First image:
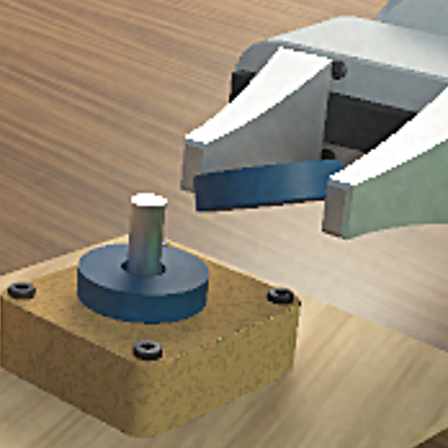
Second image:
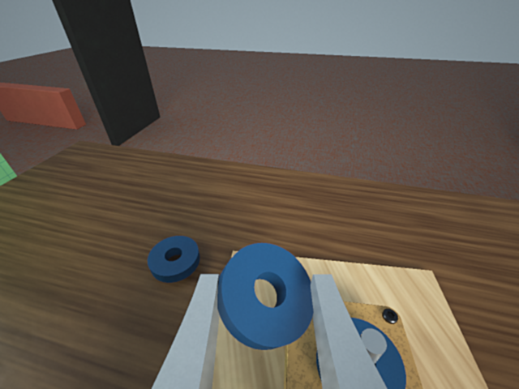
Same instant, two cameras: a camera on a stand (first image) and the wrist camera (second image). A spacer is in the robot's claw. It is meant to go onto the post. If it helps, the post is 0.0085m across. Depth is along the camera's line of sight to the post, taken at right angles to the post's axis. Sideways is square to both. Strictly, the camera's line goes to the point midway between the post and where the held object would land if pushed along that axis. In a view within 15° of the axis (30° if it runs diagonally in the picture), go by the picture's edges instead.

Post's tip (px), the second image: (373, 340)
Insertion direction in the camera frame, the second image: [0.00, 0.78, 0.63]
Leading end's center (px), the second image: (261, 295)
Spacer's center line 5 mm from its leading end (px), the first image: (268, 182)
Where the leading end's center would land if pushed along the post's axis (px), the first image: (264, 255)

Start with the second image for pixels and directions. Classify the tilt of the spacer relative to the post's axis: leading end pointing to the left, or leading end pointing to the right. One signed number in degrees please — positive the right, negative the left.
-24.5

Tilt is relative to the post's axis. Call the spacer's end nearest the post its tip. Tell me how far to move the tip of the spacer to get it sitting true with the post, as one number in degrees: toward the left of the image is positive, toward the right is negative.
-24.5°

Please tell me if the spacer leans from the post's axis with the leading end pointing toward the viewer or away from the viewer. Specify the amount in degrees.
1.8 degrees away
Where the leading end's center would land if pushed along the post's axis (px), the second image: (261, 312)
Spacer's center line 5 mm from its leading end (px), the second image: (267, 291)

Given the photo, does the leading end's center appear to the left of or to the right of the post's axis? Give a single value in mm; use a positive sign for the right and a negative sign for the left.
-40.1

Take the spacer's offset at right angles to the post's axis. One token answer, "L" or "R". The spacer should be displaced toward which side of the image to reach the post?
R
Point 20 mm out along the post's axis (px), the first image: (154, 122)
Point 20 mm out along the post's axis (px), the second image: (392, 314)
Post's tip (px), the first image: (148, 200)
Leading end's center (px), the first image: (270, 204)
